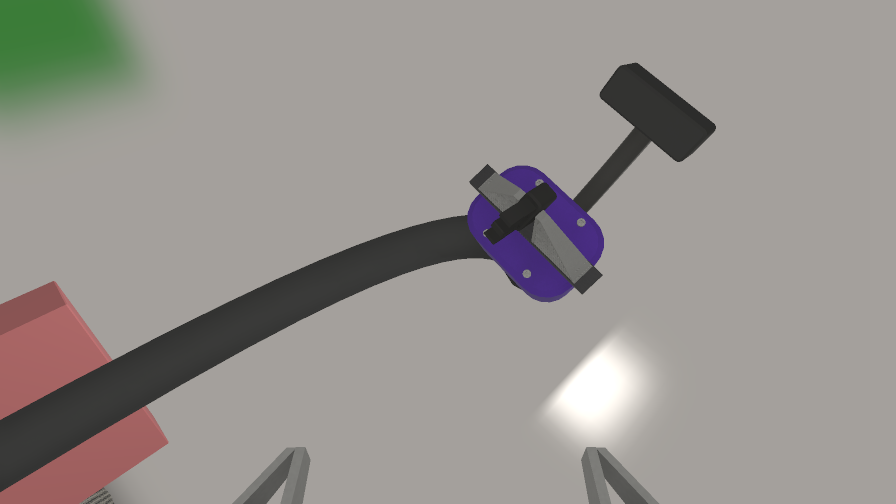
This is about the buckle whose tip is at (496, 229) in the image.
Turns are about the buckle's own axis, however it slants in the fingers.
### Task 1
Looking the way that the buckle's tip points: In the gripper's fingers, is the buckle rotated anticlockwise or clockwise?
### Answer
Anticlockwise

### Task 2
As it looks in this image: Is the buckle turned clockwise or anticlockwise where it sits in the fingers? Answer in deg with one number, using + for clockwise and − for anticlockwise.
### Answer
+7

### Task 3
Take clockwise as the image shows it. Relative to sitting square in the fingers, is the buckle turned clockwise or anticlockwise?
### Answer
Clockwise

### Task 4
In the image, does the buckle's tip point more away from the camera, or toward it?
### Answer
Toward
